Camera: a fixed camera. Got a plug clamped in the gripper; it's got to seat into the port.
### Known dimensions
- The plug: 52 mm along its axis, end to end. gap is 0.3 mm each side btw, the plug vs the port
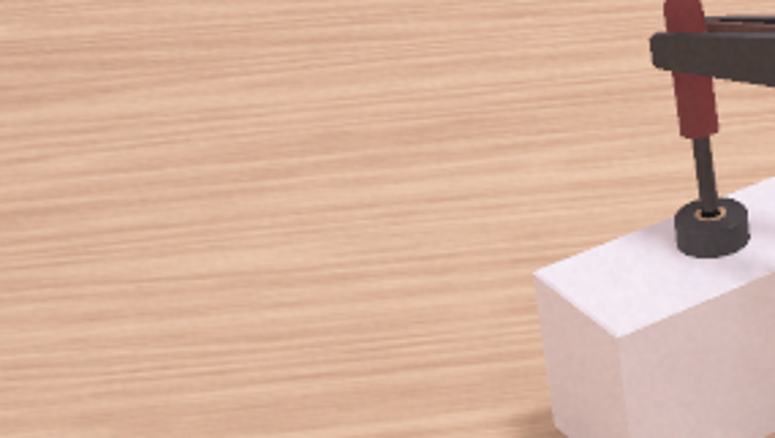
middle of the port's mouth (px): (710, 213)
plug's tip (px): (710, 211)
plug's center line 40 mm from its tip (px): (686, 33)
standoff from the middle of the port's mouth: 0 mm
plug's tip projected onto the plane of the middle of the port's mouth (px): (710, 213)

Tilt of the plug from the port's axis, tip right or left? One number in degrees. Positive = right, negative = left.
+1

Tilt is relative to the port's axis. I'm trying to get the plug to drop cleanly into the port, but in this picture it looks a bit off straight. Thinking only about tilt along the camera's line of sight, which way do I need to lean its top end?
Toward the camera

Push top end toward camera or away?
toward
